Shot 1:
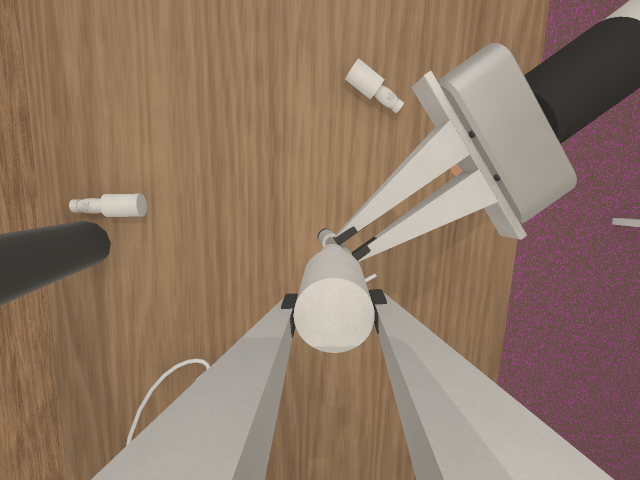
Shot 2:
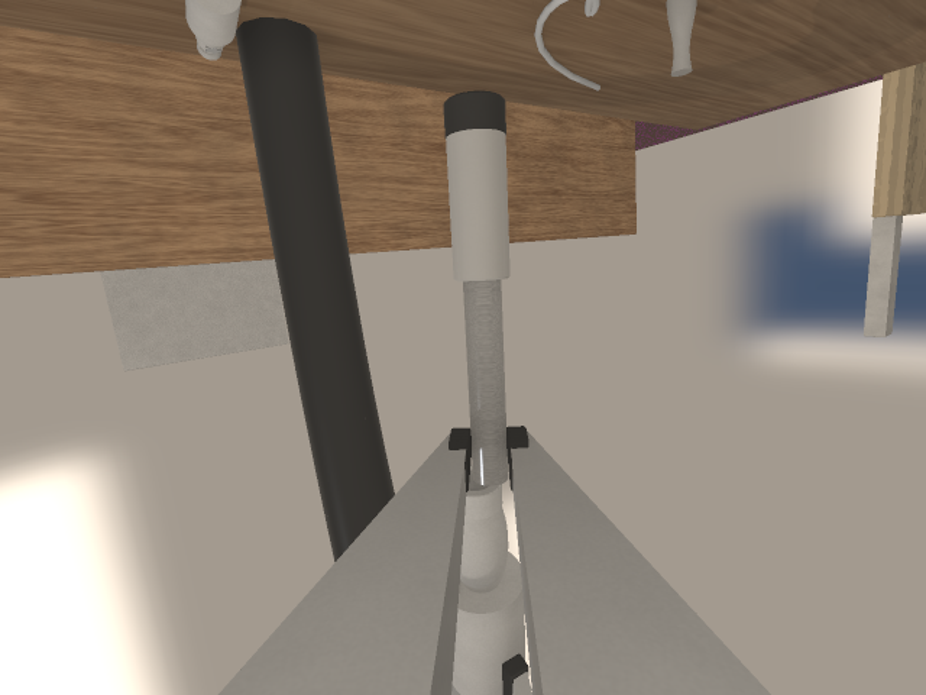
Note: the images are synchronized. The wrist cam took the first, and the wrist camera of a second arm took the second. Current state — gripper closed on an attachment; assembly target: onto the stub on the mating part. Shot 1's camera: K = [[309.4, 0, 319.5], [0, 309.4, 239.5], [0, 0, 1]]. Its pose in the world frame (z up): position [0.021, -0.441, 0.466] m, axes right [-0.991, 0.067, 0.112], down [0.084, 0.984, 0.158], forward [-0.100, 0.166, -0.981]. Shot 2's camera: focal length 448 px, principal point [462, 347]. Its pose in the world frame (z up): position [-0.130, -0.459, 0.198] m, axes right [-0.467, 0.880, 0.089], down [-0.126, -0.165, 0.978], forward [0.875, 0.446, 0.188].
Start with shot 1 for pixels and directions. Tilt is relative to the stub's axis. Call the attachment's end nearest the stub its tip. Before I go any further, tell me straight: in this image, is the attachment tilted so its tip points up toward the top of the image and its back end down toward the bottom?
Yes
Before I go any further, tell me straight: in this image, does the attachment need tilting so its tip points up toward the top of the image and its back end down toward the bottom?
No
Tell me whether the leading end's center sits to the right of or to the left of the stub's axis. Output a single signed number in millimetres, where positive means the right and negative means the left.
-8
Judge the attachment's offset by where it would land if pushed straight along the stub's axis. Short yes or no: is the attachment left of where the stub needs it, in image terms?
Yes
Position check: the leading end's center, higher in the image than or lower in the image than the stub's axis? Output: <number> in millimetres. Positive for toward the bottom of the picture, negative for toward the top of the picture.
0
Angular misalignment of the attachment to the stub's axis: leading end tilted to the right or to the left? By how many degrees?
right, 7°
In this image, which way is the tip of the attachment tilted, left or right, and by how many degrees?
Right, 7 degrees
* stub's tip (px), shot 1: [343, 255]
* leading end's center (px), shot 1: [332, 256]
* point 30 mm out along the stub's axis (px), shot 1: [352, 265]
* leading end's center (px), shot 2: [475, 479]
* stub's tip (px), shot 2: [490, 477]
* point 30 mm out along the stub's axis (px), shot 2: [494, 561]
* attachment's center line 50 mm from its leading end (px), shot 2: [482, 593]
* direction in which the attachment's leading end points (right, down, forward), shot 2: [-0.06, -0.94, -0.34]
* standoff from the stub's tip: 4 mm
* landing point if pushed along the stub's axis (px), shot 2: [475, 468]
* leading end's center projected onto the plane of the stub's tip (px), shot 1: [331, 255]
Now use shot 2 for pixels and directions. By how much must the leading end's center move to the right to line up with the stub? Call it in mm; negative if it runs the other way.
5
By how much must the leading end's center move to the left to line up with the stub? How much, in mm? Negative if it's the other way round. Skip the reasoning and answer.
-5
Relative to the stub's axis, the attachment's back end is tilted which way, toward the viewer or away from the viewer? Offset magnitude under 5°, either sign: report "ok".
away
